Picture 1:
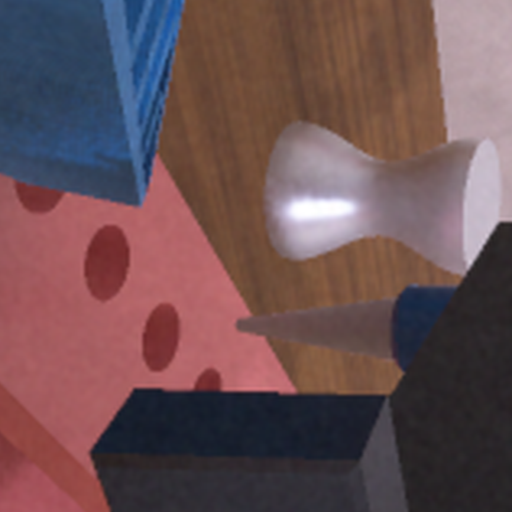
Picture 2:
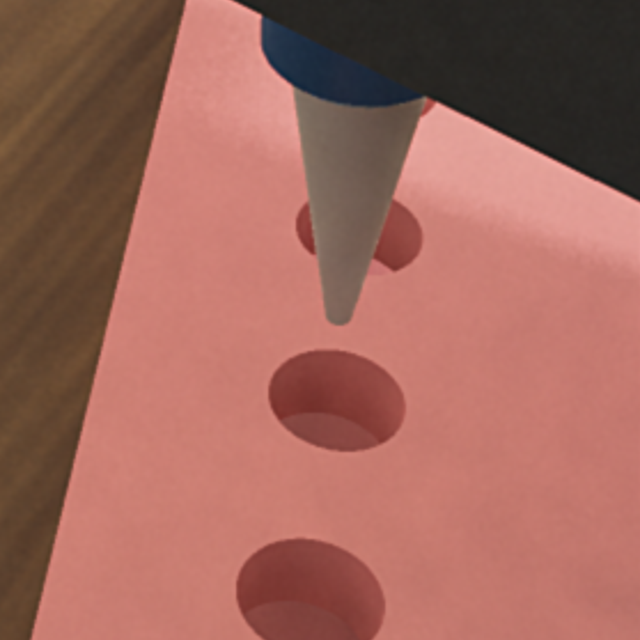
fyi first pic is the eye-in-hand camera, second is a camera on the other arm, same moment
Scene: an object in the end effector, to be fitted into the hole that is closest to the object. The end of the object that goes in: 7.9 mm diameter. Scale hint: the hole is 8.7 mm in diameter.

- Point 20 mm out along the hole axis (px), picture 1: (318, 353)
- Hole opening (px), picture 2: (336, 399)
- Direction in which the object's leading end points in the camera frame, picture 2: [0.08, 0.74, 0.67]
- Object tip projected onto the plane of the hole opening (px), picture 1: (155, 316)
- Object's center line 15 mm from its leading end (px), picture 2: (356, 124)

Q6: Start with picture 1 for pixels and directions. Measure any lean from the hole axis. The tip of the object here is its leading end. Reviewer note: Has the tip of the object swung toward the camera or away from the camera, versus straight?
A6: The tip has swung 2° toward the camera.
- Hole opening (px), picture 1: (161, 337)

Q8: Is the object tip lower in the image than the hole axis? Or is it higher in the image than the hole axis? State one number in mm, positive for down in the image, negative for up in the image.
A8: -2
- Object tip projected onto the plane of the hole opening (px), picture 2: (314, 430)
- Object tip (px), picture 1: (238, 324)

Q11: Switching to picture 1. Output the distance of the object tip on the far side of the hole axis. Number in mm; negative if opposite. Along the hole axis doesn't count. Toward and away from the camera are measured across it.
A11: -2

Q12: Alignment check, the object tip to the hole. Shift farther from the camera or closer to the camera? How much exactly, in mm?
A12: Farther, 2 mm

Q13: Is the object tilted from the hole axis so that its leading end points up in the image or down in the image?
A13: Down

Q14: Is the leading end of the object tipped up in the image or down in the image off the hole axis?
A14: Down
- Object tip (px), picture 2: (338, 316)

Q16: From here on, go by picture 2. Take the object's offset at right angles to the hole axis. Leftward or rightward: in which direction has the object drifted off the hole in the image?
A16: Leftward

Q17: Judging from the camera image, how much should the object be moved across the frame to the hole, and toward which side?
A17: 1 mm toward the right
